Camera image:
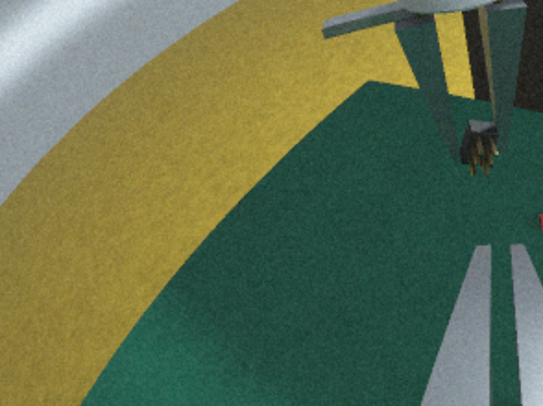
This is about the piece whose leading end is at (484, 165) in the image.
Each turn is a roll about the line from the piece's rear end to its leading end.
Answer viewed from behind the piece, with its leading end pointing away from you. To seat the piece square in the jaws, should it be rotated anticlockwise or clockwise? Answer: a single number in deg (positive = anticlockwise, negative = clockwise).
-23

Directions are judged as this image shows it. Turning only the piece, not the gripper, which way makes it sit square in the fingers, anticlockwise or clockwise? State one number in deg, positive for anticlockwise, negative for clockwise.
23

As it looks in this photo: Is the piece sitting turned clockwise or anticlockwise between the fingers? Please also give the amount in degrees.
Clockwise, 23°
